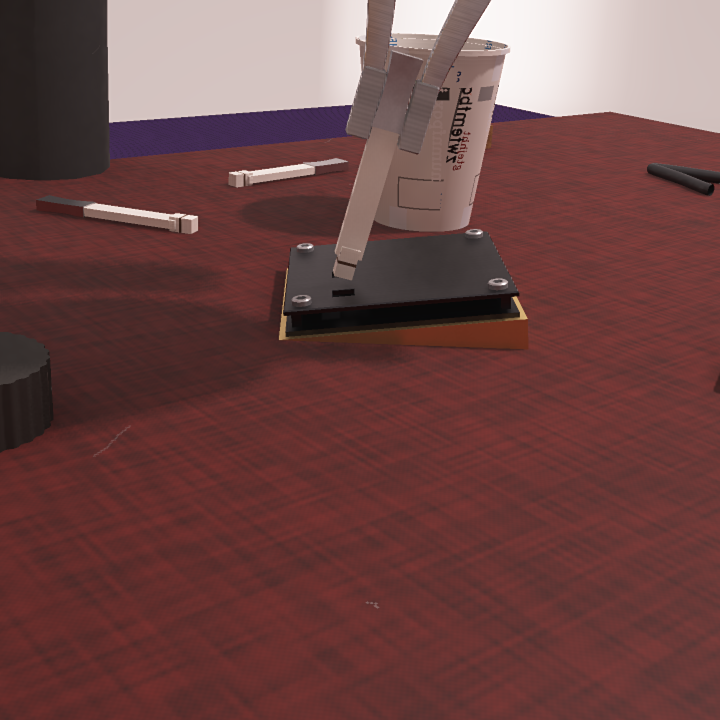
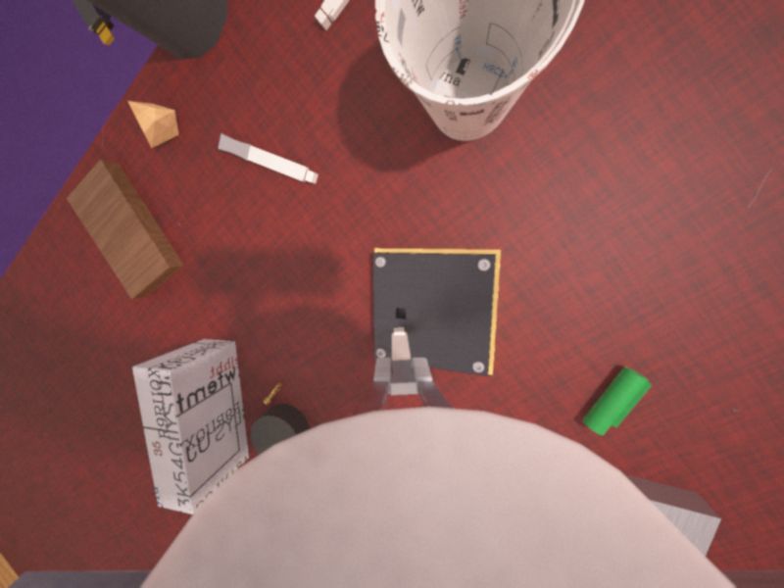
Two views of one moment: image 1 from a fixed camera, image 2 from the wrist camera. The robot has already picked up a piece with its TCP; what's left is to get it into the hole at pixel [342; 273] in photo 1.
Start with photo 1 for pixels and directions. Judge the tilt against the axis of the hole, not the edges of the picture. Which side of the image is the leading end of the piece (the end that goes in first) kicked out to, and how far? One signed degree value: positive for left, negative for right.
21°

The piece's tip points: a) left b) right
a

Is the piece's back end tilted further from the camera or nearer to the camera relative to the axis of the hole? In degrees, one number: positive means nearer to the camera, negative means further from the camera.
0

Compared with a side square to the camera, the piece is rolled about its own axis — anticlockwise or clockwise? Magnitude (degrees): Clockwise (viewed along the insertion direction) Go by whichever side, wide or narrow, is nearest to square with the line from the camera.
anticlockwise, 8°

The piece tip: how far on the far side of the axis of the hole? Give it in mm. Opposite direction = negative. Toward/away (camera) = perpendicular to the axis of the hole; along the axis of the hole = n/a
-10.9

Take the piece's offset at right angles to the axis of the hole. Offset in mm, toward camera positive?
10.9 mm
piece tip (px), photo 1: (342, 275)
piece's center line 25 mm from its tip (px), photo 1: (364, 199)
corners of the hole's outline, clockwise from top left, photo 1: (332, 271), (352, 269), (352, 276), (332, 277)
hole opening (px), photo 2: (400, 313)
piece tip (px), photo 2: (399, 332)
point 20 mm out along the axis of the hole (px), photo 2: (388, 322)
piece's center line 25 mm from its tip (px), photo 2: (400, 347)
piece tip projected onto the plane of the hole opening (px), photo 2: (400, 331)
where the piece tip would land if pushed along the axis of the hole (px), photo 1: (343, 284)
